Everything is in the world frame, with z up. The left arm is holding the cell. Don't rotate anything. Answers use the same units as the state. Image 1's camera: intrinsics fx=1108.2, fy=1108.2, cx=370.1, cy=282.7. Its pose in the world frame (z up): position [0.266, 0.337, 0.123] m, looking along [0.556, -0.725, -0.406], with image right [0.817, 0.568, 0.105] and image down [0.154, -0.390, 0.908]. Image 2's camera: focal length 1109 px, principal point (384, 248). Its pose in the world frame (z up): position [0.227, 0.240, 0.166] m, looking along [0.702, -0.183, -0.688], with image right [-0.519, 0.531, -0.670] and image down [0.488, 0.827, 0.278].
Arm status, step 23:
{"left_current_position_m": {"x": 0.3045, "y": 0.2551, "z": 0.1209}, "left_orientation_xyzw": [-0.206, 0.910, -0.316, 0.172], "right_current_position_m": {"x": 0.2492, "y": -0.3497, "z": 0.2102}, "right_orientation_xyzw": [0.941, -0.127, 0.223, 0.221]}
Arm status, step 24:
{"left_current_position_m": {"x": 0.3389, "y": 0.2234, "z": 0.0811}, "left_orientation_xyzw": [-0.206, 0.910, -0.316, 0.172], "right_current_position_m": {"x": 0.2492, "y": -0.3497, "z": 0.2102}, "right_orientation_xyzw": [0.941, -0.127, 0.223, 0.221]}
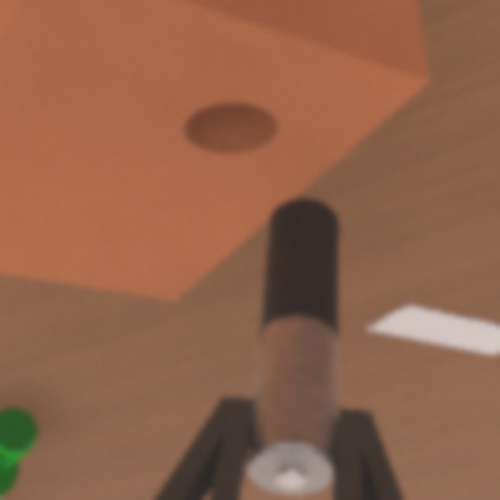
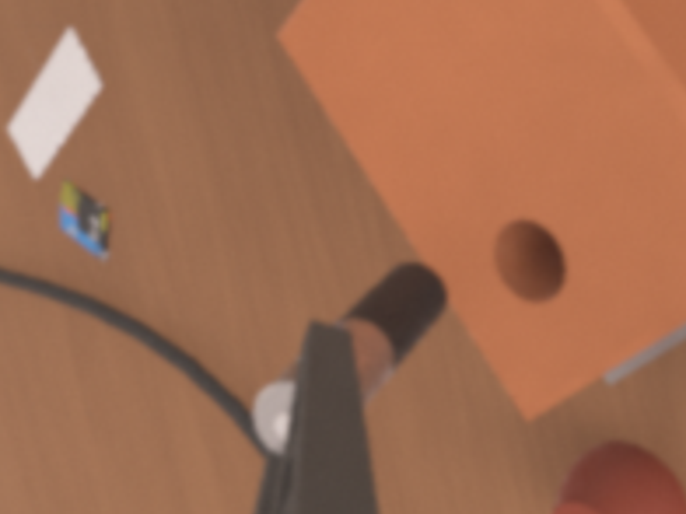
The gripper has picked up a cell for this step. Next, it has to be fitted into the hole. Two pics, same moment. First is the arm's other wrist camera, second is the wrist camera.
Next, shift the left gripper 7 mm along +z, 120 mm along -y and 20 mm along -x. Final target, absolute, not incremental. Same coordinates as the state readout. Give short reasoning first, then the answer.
Now at {"x": 0.3389, "y": 0.2234, "z": 0.0811}
Move by {"x": -0.0200, "y": -0.1200, "z": 0.0070}
x: 0.3389 - 0.0200 = 0.3189
y: 0.2234 - 0.1200 = 0.1034
z: 0.0811 + 0.0070 = 0.0881
Answer: {"x": 0.3189, "y": 0.1034, "z": 0.0881}
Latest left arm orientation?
[-0.206, 0.910, -0.316, 0.172]
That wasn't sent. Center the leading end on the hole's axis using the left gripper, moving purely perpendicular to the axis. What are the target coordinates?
{"x": 0.3242, "y": 0.2292, "z": 0.0811}
